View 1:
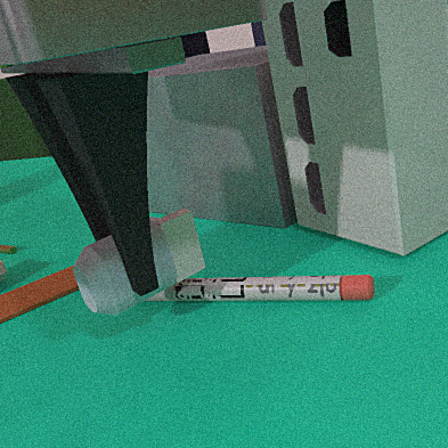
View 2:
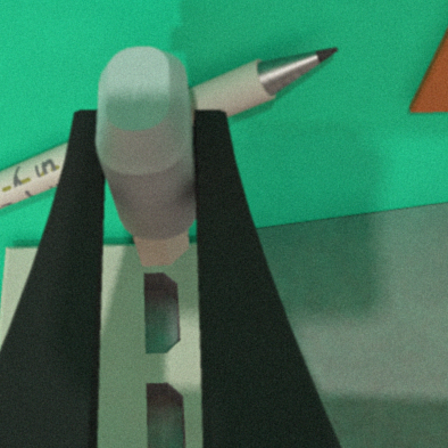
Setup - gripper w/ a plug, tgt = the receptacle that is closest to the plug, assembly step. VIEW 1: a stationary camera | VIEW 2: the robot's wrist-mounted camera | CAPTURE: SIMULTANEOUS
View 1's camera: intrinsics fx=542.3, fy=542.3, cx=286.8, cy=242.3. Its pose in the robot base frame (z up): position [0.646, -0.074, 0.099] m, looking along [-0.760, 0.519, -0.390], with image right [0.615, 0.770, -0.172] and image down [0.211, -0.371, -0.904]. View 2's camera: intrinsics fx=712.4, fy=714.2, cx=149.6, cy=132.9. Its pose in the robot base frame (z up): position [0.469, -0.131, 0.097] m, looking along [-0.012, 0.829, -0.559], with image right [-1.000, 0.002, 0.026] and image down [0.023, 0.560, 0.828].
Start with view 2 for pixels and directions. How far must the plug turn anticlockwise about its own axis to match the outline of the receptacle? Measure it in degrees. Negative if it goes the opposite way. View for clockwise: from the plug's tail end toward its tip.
1
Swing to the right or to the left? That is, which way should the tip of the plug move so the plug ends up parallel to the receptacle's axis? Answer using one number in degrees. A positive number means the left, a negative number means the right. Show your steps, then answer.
Tip at x=165, y=213
30 mm back along its center line: x=148, y=136
If it were straight, that would be at x=167, y=136
The difference has a component of 19.4 px to the left
At about 5.5 px/mm, that's 19.4 / 5.5 = 3.5 mm
Its tail end leans asin(3.5 / 30) = 7° that way, so its tip points to the right
Answer: 7
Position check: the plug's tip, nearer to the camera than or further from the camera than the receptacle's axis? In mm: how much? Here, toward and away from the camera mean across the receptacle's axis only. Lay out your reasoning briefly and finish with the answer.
View 2: tip at x=165, y=213, receptacle at x=161, y=311
View 1: tip at x=191, y=237, receptacle at x=314, y=187
Let g be the gap along the axis, d the offset away from view 2's camera, and s the offset to the right in view 2
s ≈ 0.1 mm
In view 2 it looks 20.5 mm out along the axis: 0.34 g + 0.94 d = 20.5
In view 1 it looks 50.9 mm out along the axis: 0.81 g + 0.26 d + 0.53 s = 50.9
Solving: g = 63.1 mm, d = -1.0 mm
Answer: Nearer, 1.0 mm
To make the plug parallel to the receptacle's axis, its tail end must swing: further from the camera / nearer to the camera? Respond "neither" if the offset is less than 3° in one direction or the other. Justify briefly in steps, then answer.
Tip at x=165, y=213
30 mm back along its center line: x=148, y=136
If it were straight, that would be at x=167, y=136
The difference has a component of 0.0 px nearer to the camera
At about 4.59 px/mm, that's 0.0 / 4.59 = 0.0 mm
Its tail end leans asin(0.0 / 30) = 0° that way
Answer: neither
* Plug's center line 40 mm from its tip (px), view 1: x=97, y=283
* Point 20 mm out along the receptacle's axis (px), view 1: x=280, y=202
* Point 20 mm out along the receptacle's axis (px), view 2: x=162, y=285
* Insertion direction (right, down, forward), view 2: [0.00, 0.56, 0.83]
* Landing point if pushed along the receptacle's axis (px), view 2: x=161, y=316
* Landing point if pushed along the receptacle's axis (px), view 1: x=314, y=185
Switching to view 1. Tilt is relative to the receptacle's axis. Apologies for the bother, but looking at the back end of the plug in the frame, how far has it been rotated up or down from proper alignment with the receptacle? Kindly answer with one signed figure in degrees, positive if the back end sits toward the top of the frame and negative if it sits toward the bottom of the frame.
-3°
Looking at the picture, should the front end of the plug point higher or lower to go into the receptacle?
lower
